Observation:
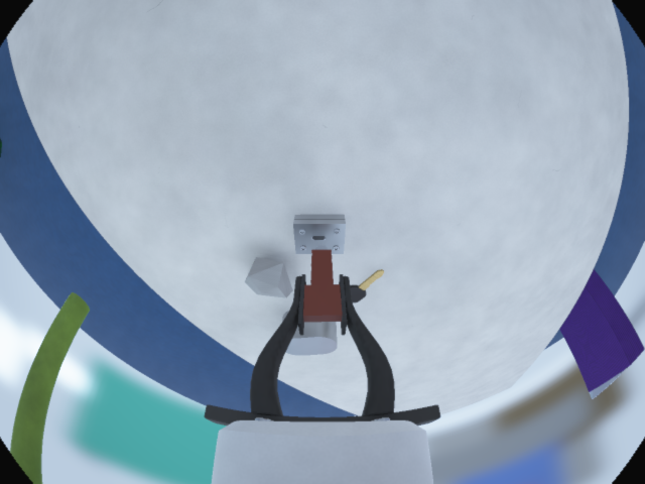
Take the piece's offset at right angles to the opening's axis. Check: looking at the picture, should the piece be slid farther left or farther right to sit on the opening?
Farther left

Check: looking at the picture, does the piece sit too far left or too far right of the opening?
Too far right

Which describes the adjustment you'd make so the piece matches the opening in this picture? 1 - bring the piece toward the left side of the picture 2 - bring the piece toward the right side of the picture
1
